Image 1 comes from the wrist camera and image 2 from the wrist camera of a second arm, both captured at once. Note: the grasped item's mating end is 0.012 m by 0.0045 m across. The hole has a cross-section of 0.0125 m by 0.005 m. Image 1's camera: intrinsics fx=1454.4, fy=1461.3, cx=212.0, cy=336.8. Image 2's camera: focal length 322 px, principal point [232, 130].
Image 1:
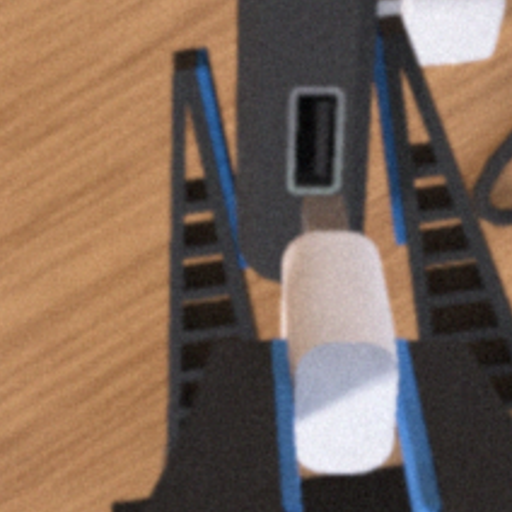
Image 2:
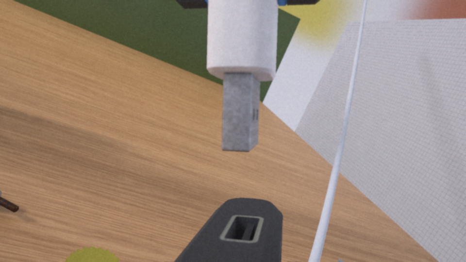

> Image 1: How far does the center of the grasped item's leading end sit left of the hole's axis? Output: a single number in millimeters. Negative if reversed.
+0.9
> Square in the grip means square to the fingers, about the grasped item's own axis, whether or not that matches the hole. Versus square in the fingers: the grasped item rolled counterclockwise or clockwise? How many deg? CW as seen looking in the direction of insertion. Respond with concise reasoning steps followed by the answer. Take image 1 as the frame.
Across its tip, its midline runs from [302, 242] to [341, 242]
Square in the fingers, that would run from [302, 242] to [341, 242]
So it's rolled about 0°
Answer: 0°
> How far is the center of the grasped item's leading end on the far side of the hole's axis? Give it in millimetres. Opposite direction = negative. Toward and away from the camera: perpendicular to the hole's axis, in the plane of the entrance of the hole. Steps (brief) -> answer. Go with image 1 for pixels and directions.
Image 1: tip at [321, 242], hole at [315, 141]
Image 2: tip at [241, 147], hole at [243, 227]
Let g be the gap along the axis, d the offset away from image 1's camera, and s the offset to the right in image 1
s ≈ -0.9 mm
In image 1 it looks 11.4 mm out along the axis: 0.41 g + 0.91 d + 0.01 s = 11.4
In image 2 it looks 13.0 mm out along the axis: 0.94 g - 0.34 d + 0.01 s = 13.0
Solving: g = 15.8 mm, d = 5.4 mm
Answer: +5.4
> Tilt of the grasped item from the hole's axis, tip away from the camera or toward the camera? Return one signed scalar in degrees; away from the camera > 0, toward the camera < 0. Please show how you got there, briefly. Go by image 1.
If it were straight, the grasped item would be seen about 28° from end-on
It's seen about 28° from end-on
Its rear end leans 28 - 28 = 0°
Answer: 0
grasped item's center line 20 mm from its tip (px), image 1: [334, 333]
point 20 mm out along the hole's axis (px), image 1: [326, 215]
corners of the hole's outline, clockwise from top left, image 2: [236, 216], [260, 218], [252, 241], [223, 238]
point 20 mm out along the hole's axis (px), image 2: [246, 122]
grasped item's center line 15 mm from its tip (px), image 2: [244, 58]
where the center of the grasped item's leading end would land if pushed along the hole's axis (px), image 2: [238, 238]
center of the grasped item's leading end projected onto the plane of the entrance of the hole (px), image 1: [313, 182]
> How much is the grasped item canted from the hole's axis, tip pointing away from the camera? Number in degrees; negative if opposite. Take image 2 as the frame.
0
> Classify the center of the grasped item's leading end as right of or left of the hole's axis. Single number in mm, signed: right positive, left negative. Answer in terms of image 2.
-0.8
